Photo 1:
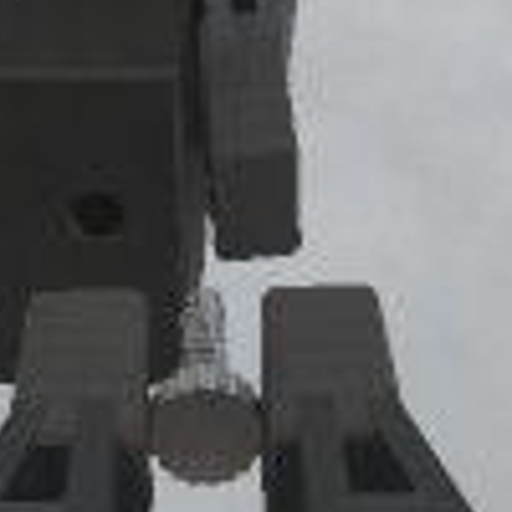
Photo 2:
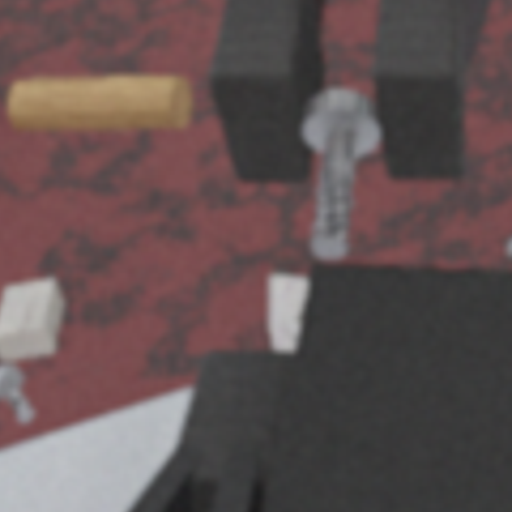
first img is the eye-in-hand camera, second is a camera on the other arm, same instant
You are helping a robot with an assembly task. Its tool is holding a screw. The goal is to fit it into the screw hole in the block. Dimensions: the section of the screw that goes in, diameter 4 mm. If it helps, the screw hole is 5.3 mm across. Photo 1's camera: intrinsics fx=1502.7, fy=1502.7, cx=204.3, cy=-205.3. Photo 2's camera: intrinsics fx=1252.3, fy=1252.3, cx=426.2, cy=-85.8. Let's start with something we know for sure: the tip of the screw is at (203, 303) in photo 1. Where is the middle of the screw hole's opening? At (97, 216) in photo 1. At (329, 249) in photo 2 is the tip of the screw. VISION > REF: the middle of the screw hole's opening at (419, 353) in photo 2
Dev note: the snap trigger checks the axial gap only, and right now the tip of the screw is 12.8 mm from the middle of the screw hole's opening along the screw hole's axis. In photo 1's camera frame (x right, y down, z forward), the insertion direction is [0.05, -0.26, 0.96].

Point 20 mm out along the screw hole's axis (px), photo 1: (70, 334)
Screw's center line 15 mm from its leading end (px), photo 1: (205, 404)
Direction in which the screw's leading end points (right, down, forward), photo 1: [-0.01, -0.24, 0.97]
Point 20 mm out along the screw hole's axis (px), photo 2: (437, 192)
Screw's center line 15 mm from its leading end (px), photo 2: (341, 141)
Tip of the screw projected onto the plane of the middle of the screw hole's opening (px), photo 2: (309, 354)
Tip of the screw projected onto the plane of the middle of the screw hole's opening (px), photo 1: (209, 231)
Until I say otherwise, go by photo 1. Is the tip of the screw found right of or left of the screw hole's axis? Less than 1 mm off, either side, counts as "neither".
Right
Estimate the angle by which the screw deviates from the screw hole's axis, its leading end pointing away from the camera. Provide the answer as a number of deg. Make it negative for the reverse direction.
2
